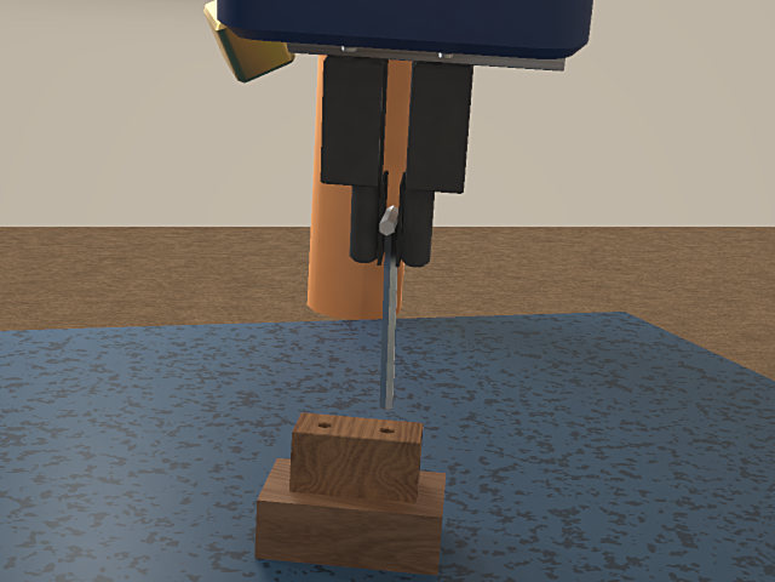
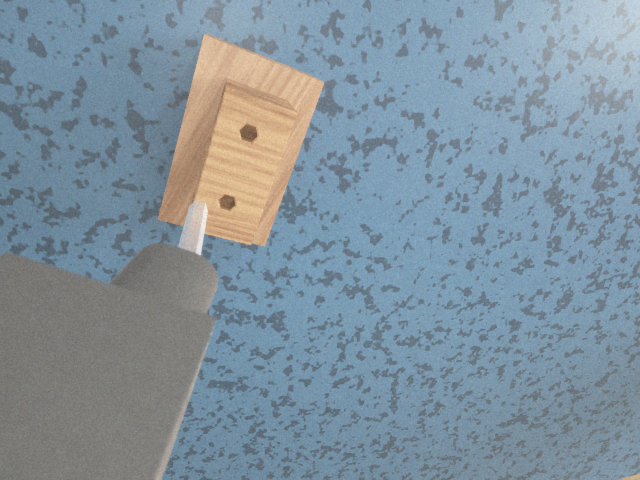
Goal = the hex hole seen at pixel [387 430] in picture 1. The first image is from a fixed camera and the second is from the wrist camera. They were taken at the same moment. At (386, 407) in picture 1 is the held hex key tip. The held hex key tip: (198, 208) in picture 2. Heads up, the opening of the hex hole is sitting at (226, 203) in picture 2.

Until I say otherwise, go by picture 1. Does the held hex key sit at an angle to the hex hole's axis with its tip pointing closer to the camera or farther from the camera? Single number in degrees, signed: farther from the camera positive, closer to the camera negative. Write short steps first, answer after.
If it were straight, the held hex key would be seen about 71° from end-on
It's seen about 70° from end-on
Its back end leans 71 - 70 = 1° closer to the camera, so its tip points farther from the camera
Answer: +1
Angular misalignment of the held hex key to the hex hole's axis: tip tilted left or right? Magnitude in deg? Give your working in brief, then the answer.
Tip at (386, 407)
50 mm back along its center line: (390, 288)
If it were straight, that would be at (394, 287)
The difference has a component of 4.0 px left
At about 2.52 px/mm, that's 4.0 / 2.52 = 1.6 mm
Its back end leans asin(1.6 / 50) = 2° that way, so its tip points right
Answer: Right, 2°
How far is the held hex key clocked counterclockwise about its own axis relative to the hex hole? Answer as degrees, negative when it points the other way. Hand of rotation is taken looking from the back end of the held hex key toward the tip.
0
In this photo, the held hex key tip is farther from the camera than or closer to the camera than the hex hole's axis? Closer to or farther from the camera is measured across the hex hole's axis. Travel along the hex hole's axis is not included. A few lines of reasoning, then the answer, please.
Picture 1: tip at (386, 407), hex hole at (387, 430)
Picture 2: tip at (198, 208), hex hole at (226, 203)
Let g be the gap along the axis, d the offset away from picture 1's camera, and s the offset to the right in picture 1
s ≈ -1.3 mm
In picture 1 it looks 9.1 mm out along the axis: 0.94 g + 0.34 d = 9.1
In picture 2 it looks -9.0 mm across the axis (right is positive): 0.98 d - 0.21 s = -9.0
Solving: g = 13.1 mm, d = -9.5 mm
Answer: Closer
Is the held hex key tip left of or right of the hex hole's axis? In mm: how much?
Left, 1.3 mm
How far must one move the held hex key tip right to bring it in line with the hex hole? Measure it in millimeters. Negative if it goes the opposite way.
+1.3
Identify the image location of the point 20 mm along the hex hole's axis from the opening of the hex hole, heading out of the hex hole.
(390, 384)
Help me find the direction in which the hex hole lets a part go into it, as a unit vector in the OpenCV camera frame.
[-0.06, 0.97, 0.22]
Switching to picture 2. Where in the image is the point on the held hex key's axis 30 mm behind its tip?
(190, 247)
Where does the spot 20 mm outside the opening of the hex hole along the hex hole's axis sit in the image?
(226, 226)
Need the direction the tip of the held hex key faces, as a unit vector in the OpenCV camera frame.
[-0.17, -0.41, 0.90]
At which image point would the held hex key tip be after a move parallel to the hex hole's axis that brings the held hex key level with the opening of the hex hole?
(201, 194)
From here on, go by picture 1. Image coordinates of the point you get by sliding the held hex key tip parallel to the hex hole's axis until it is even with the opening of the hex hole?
(384, 438)
